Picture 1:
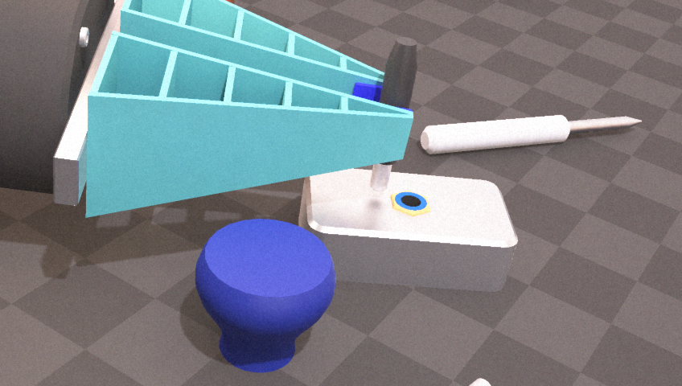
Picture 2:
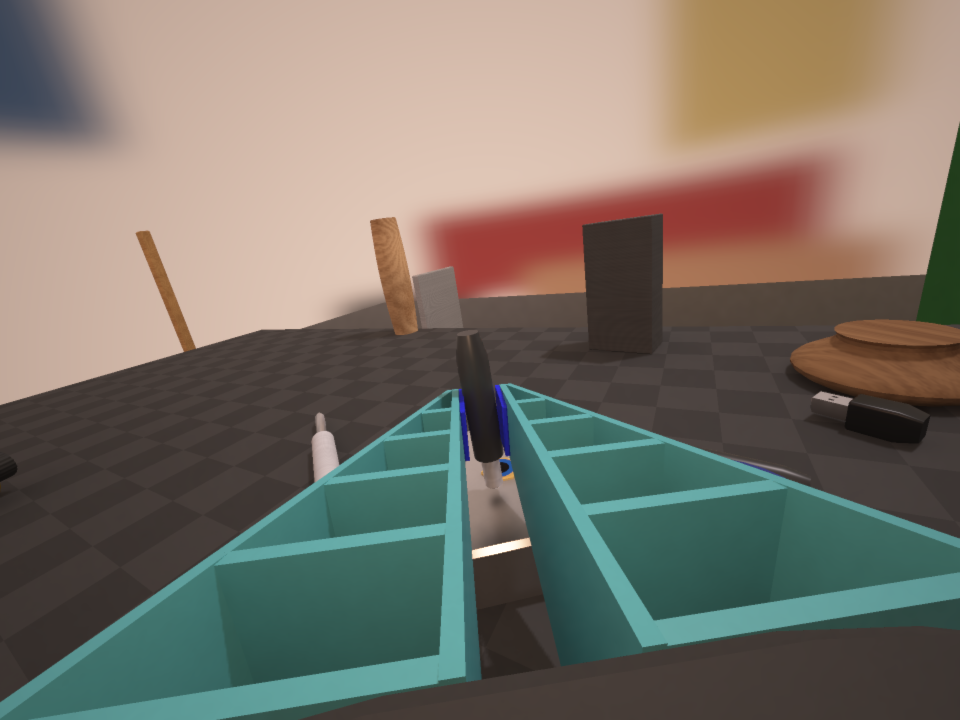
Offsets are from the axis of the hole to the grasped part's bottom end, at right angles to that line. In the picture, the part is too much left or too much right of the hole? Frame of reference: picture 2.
Too much left
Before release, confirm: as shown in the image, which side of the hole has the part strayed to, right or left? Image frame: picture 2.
Left
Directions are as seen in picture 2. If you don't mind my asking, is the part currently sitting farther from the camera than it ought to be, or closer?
closer
